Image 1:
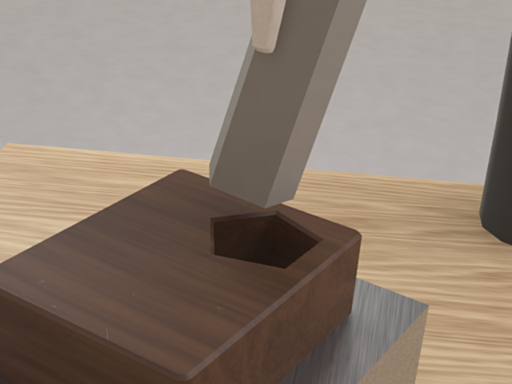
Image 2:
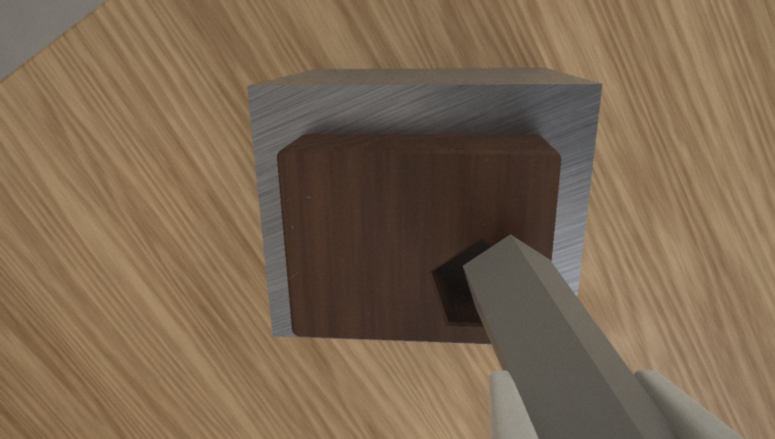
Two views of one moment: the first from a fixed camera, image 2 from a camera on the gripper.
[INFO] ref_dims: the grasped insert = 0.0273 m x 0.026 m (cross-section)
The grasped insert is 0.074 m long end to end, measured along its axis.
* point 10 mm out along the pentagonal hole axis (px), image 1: (264, 206)
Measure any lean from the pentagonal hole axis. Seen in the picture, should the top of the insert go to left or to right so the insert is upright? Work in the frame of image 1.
left
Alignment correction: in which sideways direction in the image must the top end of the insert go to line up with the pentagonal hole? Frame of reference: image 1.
Left
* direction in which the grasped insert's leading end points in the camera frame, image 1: [-0.31, 0.89, 0.34]
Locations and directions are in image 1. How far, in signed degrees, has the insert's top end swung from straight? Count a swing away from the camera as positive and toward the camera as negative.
+5.8°
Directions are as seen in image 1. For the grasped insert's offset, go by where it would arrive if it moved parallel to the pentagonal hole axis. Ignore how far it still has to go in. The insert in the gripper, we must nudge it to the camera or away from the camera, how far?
To the camera, 11.1 mm.
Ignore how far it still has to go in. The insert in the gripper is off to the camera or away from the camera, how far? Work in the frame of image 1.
Away from the camera, 11.1 mm.
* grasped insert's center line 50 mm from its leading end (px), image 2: (576, 401)
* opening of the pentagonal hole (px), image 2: (479, 288)
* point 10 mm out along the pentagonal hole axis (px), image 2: (481, 303)
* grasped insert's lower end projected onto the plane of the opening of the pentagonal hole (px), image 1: (245, 217)
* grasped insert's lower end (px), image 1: (247, 186)
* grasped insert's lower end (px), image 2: (505, 274)
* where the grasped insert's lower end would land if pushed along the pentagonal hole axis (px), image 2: (501, 261)
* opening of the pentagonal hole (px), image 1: (261, 237)
